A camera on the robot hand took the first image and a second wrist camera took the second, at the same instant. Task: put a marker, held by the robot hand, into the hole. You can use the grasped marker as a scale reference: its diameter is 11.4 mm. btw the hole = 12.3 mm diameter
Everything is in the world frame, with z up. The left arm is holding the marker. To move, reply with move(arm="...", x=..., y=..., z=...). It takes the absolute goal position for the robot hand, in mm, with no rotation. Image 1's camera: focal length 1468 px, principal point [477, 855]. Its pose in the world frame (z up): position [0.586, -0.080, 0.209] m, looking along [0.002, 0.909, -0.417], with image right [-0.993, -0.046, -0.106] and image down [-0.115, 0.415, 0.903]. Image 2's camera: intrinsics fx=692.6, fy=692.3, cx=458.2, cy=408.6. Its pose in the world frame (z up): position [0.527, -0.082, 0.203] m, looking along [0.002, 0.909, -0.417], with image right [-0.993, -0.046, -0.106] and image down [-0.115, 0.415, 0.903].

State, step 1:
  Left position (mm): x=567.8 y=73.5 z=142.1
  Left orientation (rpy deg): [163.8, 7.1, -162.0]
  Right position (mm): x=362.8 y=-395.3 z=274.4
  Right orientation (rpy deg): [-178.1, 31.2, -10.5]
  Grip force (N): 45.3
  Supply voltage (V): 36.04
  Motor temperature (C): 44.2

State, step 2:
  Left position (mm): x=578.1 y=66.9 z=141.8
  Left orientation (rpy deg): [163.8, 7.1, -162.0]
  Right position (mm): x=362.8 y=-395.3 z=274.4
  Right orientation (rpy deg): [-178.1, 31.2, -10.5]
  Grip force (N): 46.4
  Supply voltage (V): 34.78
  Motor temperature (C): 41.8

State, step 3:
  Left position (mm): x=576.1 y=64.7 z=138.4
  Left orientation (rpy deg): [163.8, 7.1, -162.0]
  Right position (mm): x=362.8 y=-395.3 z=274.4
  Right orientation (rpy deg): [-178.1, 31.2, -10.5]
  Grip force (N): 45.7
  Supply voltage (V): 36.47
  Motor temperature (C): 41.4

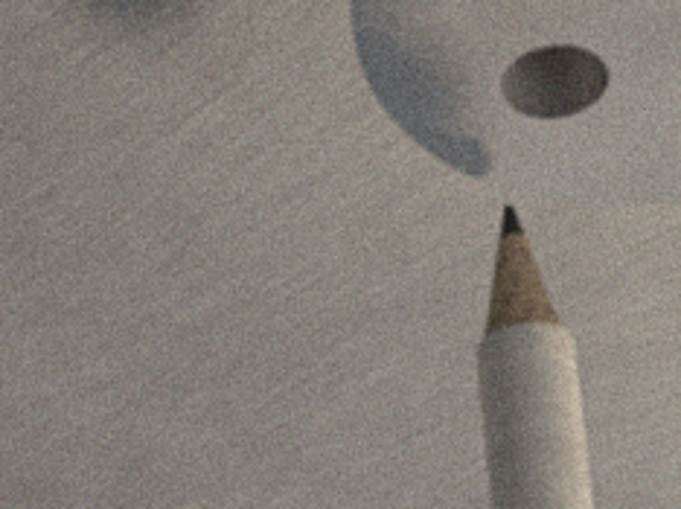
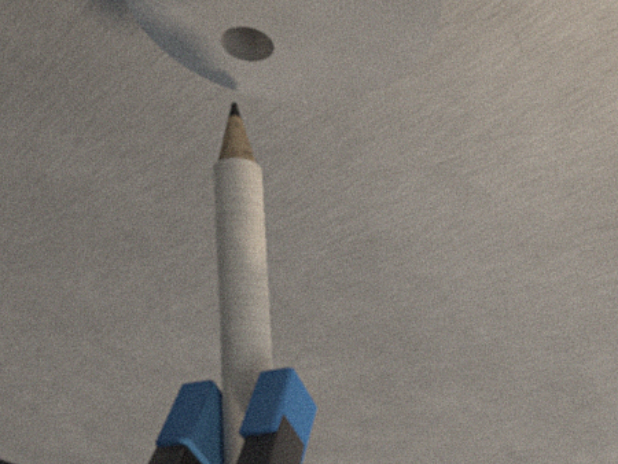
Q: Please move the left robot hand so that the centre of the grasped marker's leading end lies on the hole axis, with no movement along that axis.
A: move(arm="left", x=570.7, y=57.1, z=139.5)
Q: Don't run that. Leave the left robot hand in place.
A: move(arm="left", x=576.1, y=64.7, z=138.4)
